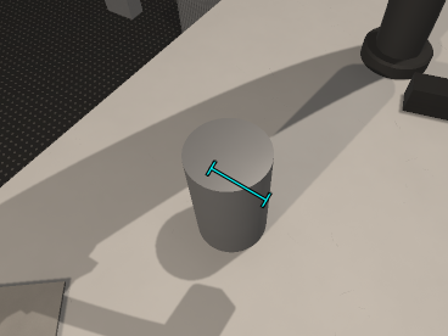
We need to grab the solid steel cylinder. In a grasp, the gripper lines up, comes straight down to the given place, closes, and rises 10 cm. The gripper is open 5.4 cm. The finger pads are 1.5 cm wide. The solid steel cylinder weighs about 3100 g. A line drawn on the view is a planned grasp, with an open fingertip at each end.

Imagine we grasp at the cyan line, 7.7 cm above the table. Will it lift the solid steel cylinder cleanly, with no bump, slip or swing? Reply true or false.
false
